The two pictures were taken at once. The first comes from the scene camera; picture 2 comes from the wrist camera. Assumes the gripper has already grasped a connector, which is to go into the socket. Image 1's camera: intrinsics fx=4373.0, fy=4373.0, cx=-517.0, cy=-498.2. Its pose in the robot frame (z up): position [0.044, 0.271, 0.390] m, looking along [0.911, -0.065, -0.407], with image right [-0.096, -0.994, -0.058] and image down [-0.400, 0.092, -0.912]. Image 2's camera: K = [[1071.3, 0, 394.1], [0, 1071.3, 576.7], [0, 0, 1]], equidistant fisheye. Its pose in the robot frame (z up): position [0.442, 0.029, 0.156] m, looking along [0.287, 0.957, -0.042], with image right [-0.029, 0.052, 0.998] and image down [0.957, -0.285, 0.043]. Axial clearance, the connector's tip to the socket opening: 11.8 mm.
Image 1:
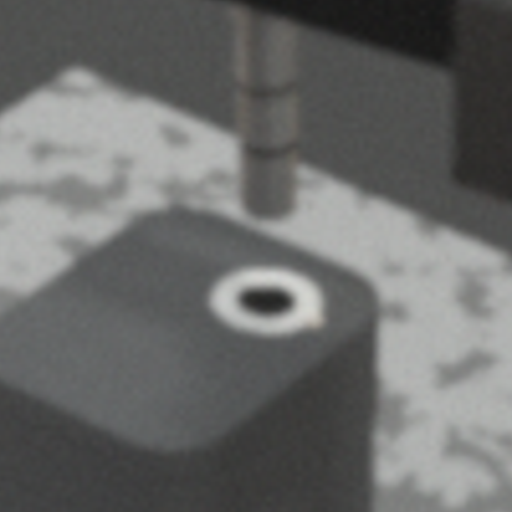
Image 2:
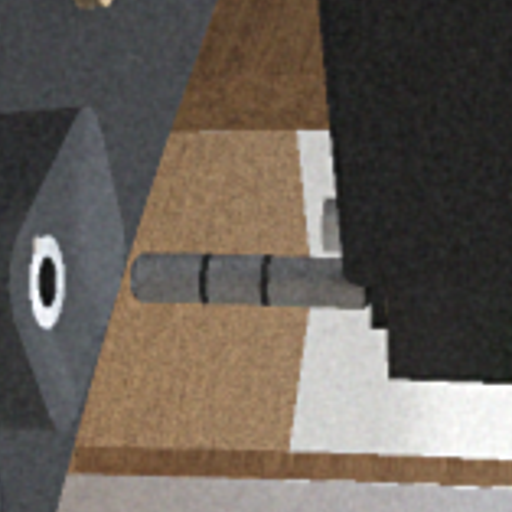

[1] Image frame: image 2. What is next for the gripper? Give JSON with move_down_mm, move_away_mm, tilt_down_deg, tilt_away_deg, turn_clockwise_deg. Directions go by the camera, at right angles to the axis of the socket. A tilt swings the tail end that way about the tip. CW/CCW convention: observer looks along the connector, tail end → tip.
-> {"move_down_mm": 0.3, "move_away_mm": 0.0, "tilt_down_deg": -1, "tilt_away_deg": -2, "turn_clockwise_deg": 0}
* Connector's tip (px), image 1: [269, 213]
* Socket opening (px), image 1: [266, 301]
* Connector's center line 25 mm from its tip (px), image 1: [263, 15]
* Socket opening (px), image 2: [47, 281]
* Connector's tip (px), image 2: [134, 277]
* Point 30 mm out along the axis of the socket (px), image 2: [276, 279]
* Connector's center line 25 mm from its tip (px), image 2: [332, 283]
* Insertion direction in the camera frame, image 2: [-1.00, -0.04, 0.04]
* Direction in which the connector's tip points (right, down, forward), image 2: [-1.00, -0.06, 0.00]
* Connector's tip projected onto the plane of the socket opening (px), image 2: [47, 279]
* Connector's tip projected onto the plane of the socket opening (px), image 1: [267, 302]
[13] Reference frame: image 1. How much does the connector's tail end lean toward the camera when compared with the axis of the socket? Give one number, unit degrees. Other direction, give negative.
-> -1
